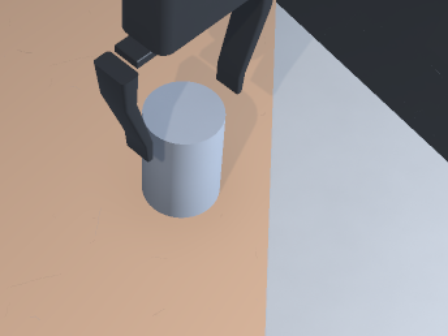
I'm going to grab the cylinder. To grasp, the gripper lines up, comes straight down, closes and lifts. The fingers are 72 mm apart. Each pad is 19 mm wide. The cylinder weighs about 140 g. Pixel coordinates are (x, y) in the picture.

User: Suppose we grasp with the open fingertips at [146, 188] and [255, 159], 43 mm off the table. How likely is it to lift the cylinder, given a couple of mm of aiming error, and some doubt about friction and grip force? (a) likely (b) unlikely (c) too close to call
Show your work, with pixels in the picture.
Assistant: Way in: clear.
The fingers overlap it by 32 mm from their tips.
They only catch its edge, so the first finger pushes it aside.
Answer: b
